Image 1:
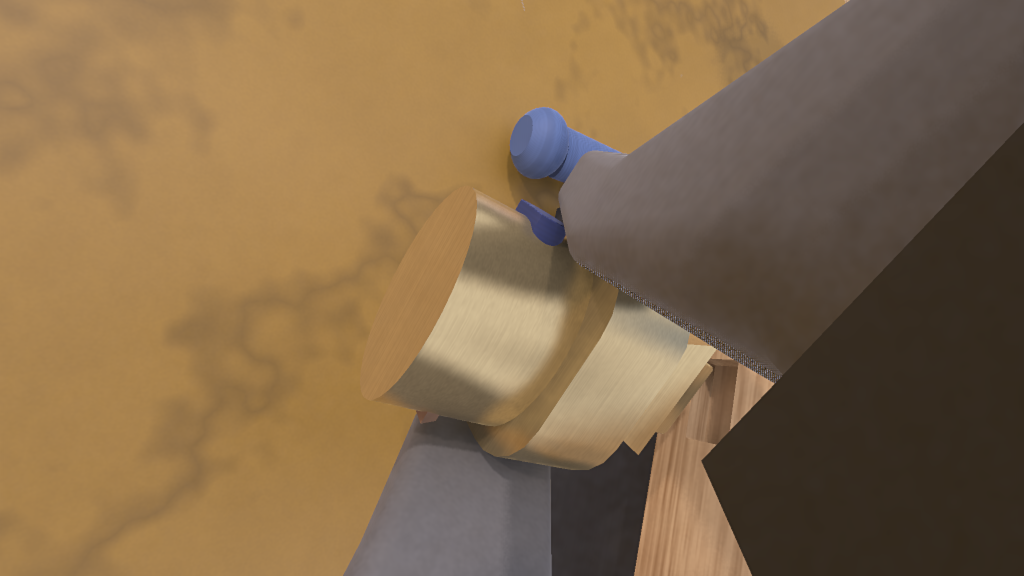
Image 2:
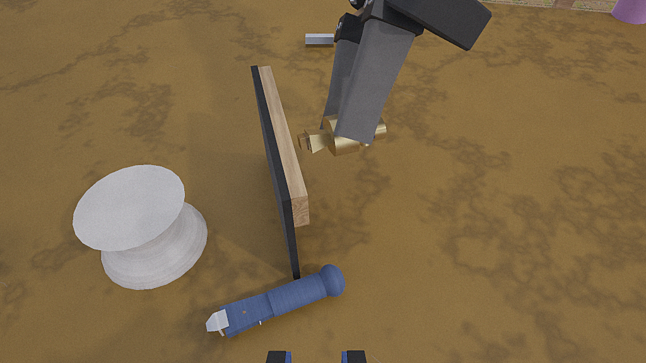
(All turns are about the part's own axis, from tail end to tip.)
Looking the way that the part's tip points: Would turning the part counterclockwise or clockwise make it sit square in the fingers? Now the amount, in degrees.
clockwise, 6°
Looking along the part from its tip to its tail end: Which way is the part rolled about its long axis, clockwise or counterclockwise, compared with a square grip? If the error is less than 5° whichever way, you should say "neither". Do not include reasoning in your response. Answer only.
clockwise
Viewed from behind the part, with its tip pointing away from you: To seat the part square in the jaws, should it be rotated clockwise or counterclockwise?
clockwise
